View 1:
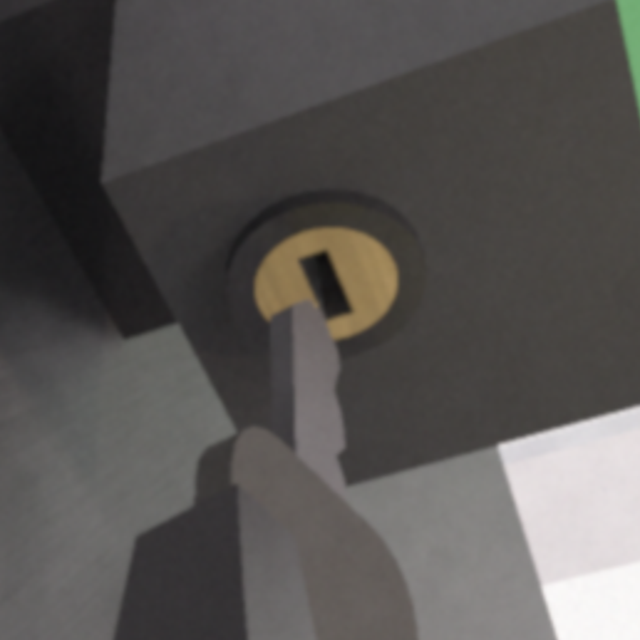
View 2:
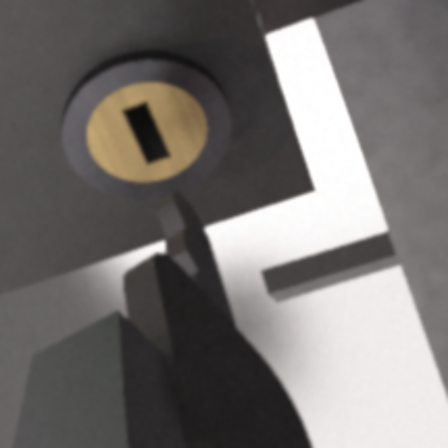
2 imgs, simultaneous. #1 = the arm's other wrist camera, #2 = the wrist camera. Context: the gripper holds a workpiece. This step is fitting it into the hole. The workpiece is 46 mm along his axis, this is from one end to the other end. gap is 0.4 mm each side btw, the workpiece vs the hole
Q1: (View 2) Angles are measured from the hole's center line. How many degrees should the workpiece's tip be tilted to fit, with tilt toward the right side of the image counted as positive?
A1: 3°
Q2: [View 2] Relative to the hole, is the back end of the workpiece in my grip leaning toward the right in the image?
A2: Yes
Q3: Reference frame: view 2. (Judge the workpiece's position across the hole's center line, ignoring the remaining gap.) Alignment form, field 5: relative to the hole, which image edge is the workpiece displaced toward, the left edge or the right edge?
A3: Right edge
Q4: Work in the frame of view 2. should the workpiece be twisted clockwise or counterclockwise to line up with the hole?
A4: clockwise
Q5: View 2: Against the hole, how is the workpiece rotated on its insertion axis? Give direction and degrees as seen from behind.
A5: Anticlockwise 15°
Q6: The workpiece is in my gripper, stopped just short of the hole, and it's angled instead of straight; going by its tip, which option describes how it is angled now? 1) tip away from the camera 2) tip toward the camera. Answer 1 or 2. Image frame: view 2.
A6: 1
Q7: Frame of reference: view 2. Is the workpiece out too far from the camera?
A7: Yes
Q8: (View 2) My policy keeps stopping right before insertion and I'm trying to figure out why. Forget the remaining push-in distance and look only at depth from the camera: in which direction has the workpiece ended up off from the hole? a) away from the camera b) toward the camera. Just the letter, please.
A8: a
